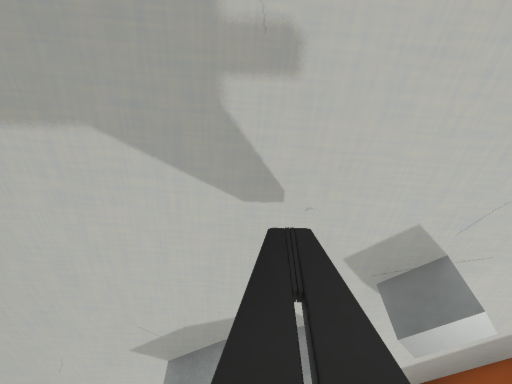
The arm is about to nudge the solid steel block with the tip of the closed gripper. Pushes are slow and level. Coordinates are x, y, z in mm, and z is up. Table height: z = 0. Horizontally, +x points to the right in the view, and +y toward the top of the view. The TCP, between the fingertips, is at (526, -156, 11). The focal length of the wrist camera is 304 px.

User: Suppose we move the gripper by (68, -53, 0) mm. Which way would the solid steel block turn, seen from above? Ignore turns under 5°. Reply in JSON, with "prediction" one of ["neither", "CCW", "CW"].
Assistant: {"prediction": "CCW"}

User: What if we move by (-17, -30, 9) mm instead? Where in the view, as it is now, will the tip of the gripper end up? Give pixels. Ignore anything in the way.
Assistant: (244, 301)

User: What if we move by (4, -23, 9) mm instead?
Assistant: (297, 289)
